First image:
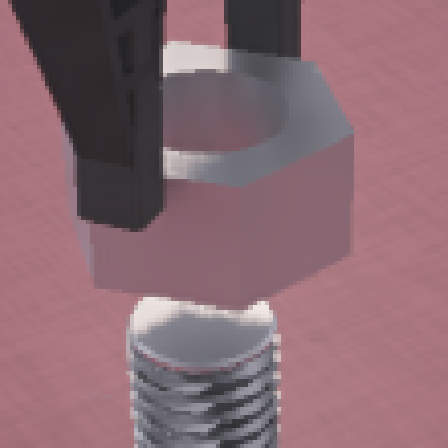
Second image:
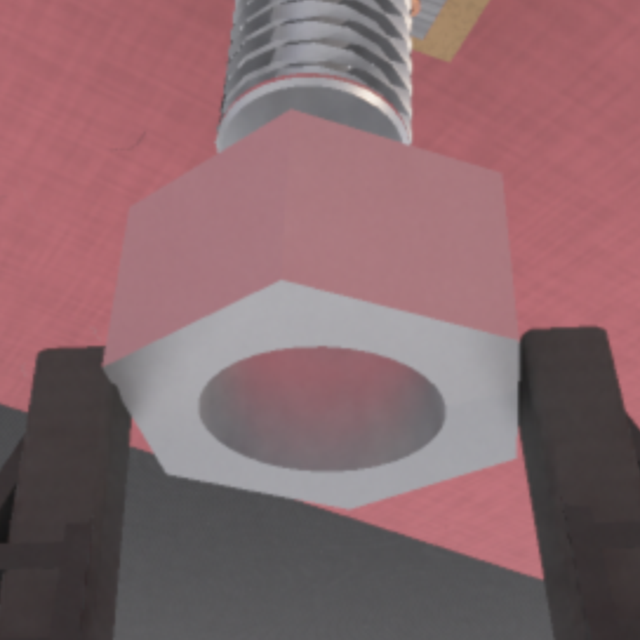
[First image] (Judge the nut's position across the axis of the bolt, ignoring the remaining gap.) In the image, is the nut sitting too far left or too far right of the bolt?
Right
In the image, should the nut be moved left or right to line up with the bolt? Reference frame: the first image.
Left
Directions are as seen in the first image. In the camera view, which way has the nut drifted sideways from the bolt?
To the right
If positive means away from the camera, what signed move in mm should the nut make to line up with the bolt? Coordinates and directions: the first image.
-1.5 mm
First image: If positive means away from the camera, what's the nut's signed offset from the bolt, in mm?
+1.5 mm
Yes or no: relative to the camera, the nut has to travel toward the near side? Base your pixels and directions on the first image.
Yes
